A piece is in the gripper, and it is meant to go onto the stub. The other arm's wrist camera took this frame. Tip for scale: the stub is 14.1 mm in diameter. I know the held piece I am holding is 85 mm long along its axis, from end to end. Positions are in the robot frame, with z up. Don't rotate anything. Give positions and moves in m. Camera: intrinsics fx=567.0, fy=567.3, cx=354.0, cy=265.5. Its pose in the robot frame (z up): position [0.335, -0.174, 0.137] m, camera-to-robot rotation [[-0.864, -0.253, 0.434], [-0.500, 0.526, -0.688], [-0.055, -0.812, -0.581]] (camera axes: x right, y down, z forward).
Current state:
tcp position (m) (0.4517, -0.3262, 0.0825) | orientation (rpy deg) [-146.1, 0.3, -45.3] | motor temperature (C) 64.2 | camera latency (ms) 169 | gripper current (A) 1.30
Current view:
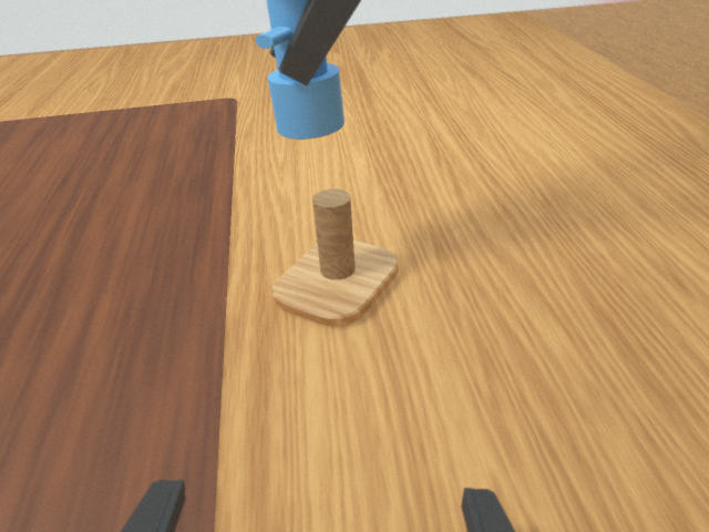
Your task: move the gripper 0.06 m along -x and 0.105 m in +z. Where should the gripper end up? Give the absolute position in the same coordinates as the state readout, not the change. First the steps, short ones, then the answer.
Now at (0.4517, -0.3262, 0.0825)
Move by (-0.0600, 0.0000, 0.1050)
x: 0.4517 - 0.0600 = 0.3917
y: -0.3262 + 0.0000 = -0.3262
z: 0.0825 + 0.1050 = 0.1875
So: (0.3917, -0.3262, 0.1875)

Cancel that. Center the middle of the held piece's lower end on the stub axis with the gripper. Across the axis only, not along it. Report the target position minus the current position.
(-0.0081, 0.0030, 0.0000)
